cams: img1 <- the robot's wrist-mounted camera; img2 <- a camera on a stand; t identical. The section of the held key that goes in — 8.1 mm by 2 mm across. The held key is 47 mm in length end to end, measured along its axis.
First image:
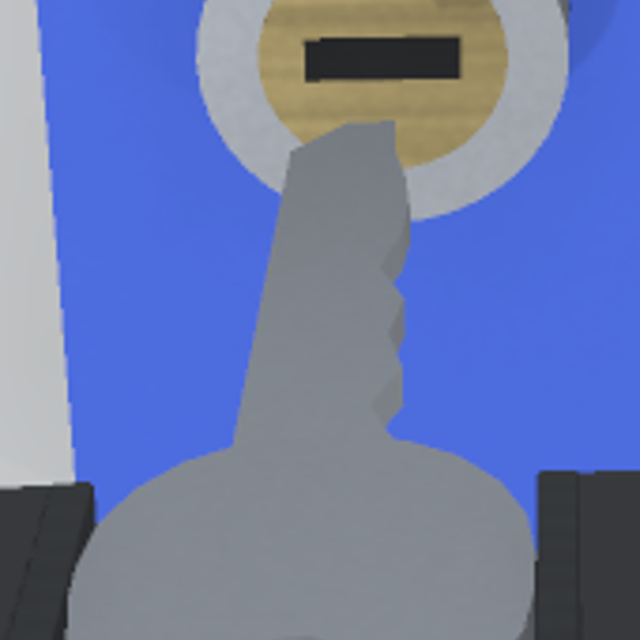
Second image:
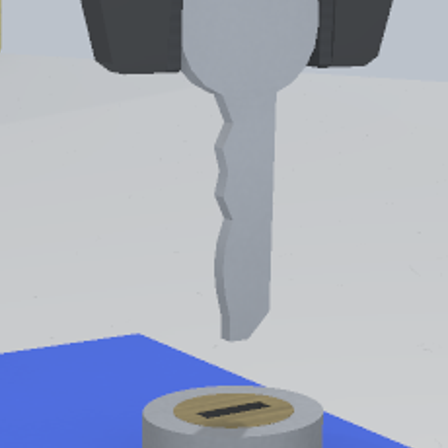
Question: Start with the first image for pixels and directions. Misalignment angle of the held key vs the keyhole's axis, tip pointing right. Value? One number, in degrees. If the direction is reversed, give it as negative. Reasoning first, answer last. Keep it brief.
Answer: Tip at (372, 138)
30 mm back along its center line: (323, 484)
If it were straight, that would be at (326, 483)
The difference has a component of 3.3 px left
At about 23.18 px/mm, that's 3.3 / 23.18 = 0.1 mm
Its tail end leans asin(0.1 / 30) = 0° that way
Answer: 0

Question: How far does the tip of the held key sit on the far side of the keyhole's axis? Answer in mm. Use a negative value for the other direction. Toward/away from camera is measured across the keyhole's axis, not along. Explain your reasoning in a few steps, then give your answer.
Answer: The first image: tip at (372, 138), keyhole at (383, 58)
The second image: tip at (234, 338), keyhole at (233, 410)
Let g be the gap along the axis, d the offset away from the first image's camera, and s the offset to the right in the first image
s ≈ 0.0 mm
In the first image it looks 4.2 mm out along the axis: 0.47 g + 0.89 d = 4.2
In the second image it looks 8.2 mm out along the axis: 0.96 g + 0.26 d - 0.11 s = 8.2
Solving: g = 8.5 mm, d = 0.2 mm
Answer: +0.2

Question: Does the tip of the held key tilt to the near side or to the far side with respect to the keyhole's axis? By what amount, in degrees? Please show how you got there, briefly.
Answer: If it were straight, the held key would be seen about 29° from end-on
It's seen about 29° from end-on
Its tail end leans 29 - 29 = 0°
Answer: 0 degrees
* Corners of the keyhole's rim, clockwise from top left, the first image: (303, 38), (460, 35), (462, 78), (305, 81)
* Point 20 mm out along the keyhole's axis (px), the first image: (357, 248)
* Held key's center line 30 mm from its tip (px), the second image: (242, 85)
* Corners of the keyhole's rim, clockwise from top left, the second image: (195, 413), (259, 401), (271, 406), (207, 419)
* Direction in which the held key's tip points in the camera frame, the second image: [-0.04, 1.00, 0.07]
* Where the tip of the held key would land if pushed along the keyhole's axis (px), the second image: (232, 409)
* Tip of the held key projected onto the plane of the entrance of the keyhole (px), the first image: (382, 63)
